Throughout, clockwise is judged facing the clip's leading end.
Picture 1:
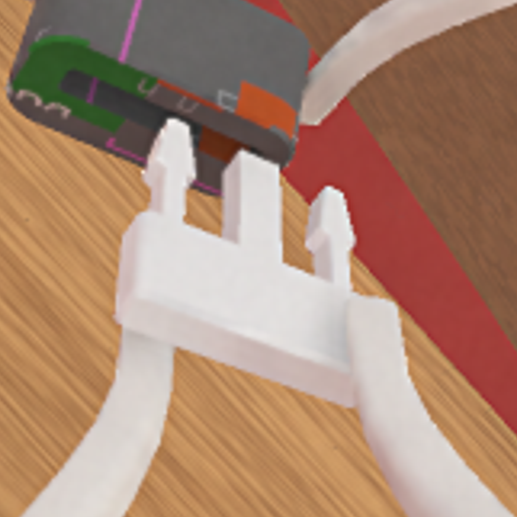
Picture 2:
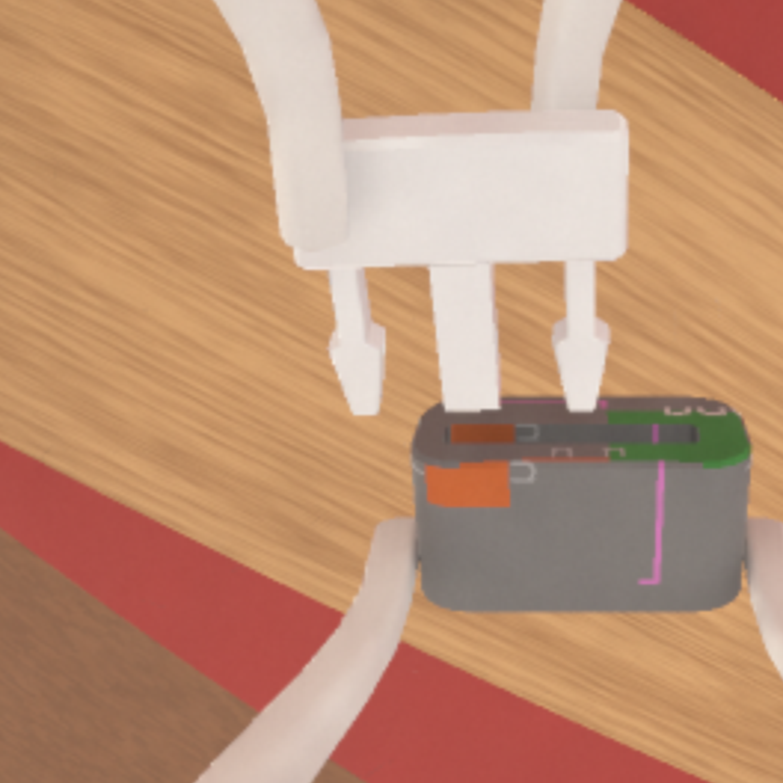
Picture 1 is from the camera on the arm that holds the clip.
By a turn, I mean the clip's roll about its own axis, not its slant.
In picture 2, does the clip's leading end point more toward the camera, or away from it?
Away
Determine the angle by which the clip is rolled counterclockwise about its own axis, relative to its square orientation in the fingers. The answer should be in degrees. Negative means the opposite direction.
+31
